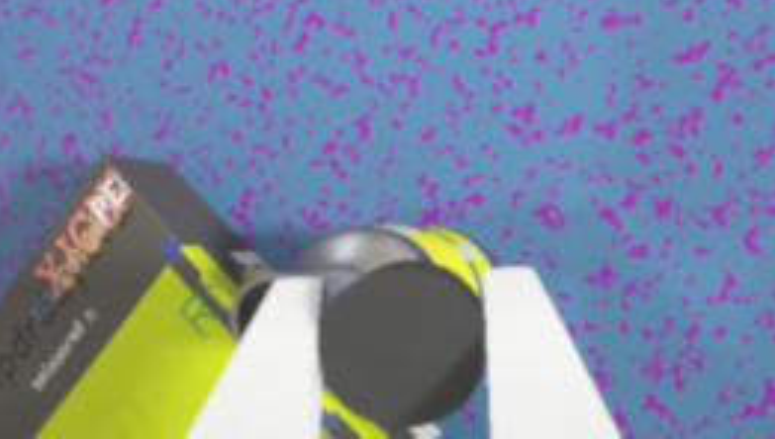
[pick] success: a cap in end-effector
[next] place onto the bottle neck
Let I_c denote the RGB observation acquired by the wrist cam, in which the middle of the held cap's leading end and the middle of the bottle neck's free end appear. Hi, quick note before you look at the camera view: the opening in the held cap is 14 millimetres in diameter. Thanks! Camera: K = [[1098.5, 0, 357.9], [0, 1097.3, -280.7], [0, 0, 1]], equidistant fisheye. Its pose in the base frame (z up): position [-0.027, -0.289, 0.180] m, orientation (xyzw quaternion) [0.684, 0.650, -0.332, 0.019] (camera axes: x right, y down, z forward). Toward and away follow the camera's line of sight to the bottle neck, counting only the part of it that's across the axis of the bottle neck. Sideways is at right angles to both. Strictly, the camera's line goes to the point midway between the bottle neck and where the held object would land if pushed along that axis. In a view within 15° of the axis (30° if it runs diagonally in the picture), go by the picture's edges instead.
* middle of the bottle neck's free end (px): (270, 320)
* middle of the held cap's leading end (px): (412, 331)
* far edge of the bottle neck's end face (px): (229, 324)
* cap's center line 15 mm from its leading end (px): (402, 347)
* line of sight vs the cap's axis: 8°
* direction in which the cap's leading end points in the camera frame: [0.12, 0.42, 0.90]
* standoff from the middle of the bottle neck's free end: 0.62 cm
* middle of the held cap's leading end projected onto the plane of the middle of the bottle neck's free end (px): (434, 327)
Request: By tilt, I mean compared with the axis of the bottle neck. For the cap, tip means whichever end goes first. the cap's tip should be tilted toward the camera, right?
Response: yes
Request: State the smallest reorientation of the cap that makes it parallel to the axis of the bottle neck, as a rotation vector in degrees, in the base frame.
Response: [22, -1, 0]
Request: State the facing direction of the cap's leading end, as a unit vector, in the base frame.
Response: [-0.02, -0.38, -0.93]
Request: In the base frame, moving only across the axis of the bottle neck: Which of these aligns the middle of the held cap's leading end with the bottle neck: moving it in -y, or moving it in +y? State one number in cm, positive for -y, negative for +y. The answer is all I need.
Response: 2.38
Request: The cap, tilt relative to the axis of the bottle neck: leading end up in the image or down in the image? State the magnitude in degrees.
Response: up, 6°
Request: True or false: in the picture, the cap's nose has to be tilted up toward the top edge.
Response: False
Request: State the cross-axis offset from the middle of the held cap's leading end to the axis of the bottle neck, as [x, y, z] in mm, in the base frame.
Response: [1.7, -23.8, 0.0]
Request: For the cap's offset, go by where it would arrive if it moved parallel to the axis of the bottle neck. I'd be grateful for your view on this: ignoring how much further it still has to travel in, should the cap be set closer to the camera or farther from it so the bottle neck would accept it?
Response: farther
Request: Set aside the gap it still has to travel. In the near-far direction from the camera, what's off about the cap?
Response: It's too near the camera.
